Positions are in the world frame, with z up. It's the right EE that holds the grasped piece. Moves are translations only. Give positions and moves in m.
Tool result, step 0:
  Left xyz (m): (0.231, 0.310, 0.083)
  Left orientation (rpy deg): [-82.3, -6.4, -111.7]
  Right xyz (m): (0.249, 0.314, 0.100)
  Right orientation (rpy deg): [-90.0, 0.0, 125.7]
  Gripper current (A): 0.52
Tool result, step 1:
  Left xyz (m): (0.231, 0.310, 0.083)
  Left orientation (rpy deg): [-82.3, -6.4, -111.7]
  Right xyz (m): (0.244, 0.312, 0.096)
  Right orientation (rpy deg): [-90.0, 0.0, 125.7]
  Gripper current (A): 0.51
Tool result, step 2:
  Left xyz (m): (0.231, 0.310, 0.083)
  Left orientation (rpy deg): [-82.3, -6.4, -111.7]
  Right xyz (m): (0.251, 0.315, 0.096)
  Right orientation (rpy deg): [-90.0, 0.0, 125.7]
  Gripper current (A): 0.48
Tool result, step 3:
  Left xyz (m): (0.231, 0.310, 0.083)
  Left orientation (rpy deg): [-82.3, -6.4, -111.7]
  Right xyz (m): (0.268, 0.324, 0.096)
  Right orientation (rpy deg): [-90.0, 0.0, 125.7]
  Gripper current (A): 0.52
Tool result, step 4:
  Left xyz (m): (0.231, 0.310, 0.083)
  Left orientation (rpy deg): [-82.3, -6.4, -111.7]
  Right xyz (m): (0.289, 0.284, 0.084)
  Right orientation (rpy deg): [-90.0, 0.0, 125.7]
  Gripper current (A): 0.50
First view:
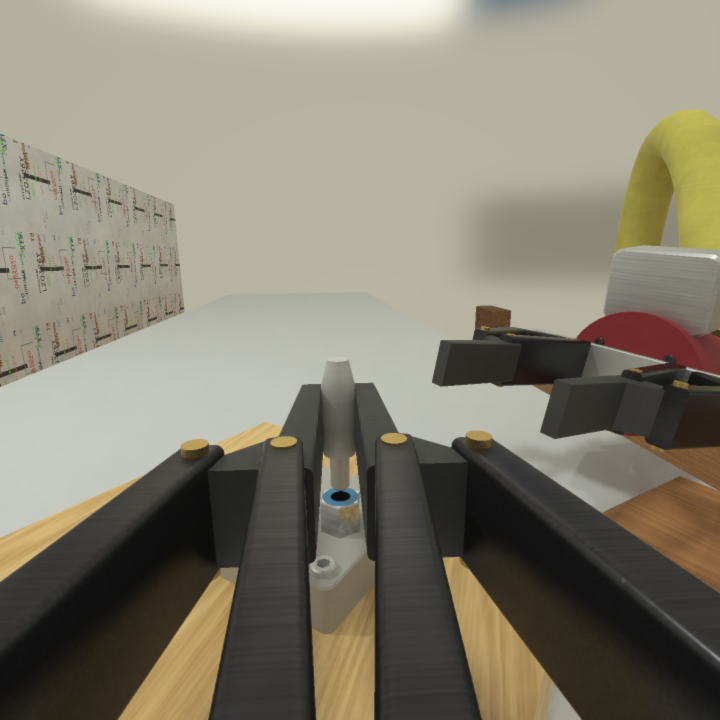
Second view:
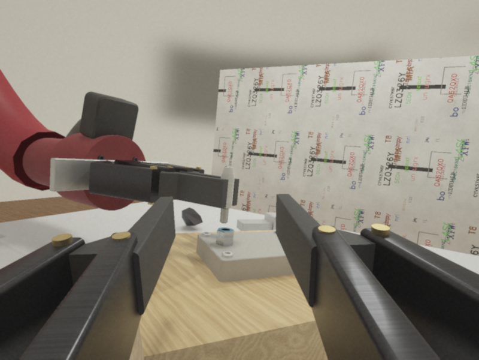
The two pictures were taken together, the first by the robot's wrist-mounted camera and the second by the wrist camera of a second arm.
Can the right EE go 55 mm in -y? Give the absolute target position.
(0.289, 0.229, 0.084)
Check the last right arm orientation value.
[-90.0, 0.0, 125.7]
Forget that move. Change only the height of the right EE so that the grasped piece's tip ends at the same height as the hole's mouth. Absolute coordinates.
(0.289, 0.284, 0.080)
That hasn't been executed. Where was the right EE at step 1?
(0.244, 0.312, 0.096)
